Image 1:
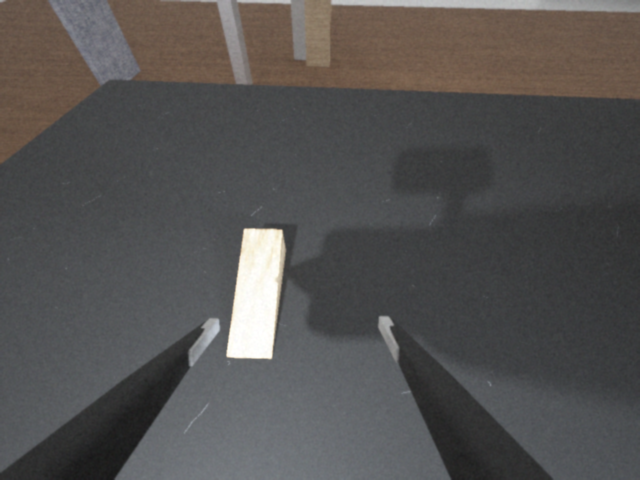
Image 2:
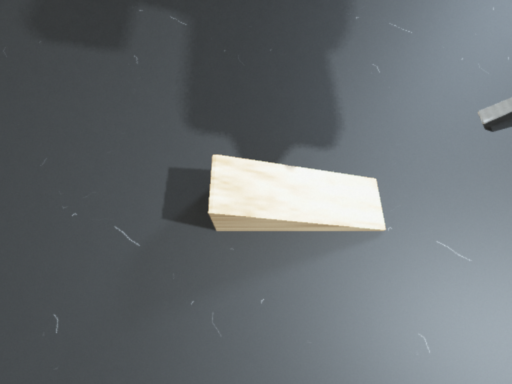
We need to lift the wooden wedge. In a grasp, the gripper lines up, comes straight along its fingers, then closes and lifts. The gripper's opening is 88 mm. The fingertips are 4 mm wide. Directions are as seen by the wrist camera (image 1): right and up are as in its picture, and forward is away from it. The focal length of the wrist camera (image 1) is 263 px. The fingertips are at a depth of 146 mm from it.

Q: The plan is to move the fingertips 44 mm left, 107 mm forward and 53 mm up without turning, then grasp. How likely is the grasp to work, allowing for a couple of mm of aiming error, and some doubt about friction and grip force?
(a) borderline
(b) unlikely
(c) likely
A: b

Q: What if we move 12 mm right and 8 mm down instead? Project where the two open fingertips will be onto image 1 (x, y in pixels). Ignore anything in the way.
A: [241, 339] and [400, 337]

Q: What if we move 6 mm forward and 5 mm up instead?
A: [223, 312] and [376, 310]

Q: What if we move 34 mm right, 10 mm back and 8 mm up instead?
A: [278, 314] and [448, 312]

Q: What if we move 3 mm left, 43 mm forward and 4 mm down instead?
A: [238, 310] and [360, 308]

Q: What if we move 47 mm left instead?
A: [133, 324] and [293, 322]

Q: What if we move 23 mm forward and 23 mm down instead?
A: [233, 349] and [370, 347]
